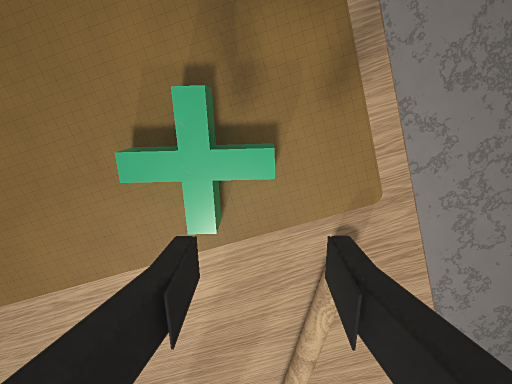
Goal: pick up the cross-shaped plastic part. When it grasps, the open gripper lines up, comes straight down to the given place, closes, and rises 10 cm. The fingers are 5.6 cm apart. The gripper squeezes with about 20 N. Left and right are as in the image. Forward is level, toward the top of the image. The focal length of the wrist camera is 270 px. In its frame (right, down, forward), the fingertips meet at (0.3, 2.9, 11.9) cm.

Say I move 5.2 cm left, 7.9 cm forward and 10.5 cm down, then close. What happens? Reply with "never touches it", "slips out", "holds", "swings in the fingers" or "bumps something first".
holds
